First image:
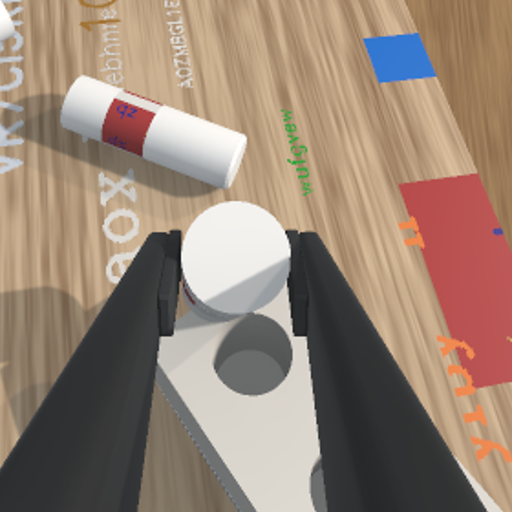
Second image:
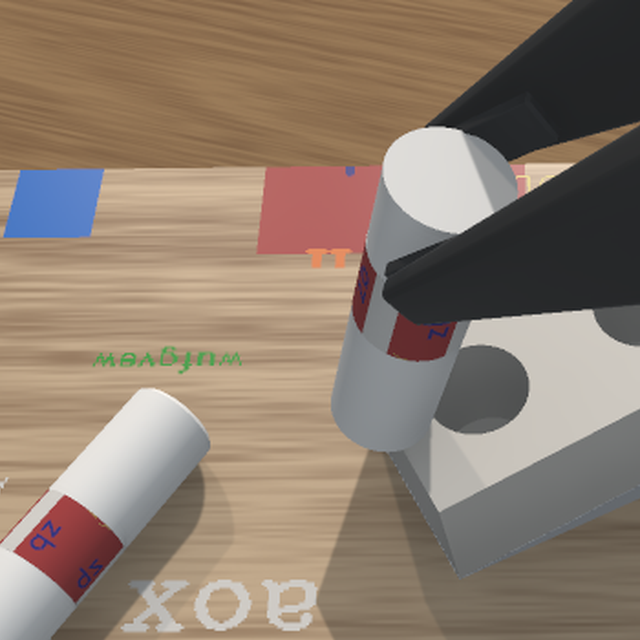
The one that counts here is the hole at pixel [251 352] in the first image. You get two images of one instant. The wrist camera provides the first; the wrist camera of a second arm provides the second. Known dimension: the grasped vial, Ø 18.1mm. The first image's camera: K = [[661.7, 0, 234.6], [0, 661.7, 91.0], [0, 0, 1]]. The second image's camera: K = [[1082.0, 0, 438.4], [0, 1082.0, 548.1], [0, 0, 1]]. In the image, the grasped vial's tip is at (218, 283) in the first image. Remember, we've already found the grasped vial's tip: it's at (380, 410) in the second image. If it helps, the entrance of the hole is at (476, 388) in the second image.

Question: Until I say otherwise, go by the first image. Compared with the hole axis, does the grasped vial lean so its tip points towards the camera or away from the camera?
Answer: Away

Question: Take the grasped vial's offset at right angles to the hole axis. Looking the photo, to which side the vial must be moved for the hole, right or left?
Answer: Right

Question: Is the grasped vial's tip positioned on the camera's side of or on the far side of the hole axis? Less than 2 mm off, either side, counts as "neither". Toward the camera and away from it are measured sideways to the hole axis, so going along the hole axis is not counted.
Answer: Far side

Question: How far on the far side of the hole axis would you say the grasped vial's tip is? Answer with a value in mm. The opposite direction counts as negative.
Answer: 15.6

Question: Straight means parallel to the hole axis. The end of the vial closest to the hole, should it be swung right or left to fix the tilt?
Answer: It should be swung right.
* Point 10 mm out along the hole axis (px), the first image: (252, 336)
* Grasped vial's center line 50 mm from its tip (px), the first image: (233, 260)
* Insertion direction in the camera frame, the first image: [0.00, 0.65, 0.76]
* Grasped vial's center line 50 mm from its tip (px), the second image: (441, 212)
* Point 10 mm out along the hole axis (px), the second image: (470, 356)
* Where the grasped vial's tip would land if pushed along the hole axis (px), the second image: (384, 419)
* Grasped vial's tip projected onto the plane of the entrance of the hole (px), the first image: (219, 288)
